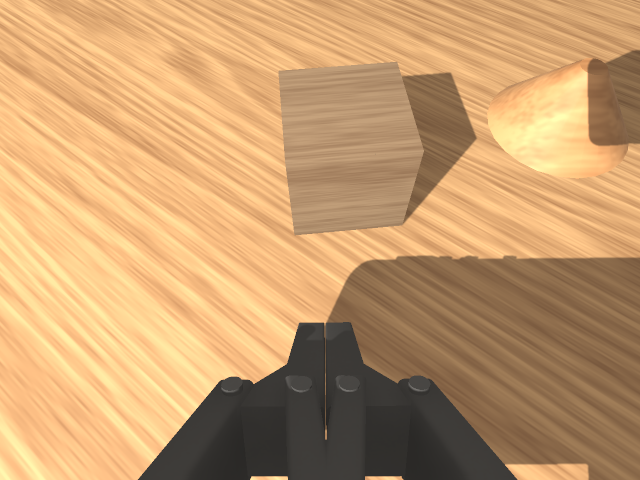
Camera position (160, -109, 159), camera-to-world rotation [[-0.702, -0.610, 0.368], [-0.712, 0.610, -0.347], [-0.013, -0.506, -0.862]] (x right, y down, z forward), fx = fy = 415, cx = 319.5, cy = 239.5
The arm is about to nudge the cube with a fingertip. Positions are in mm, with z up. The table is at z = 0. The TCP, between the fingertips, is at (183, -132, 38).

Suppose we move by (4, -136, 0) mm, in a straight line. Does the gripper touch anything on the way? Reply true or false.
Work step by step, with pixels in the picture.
Path of the gripper's tip: (325, 352) to (553, 110)
Height above the table: 38 mm to 38 mm
Nothing is in the way.
Answer: false

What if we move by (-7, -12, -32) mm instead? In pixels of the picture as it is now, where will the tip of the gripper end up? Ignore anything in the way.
(362, 367)

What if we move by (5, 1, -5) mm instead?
(311, 348)
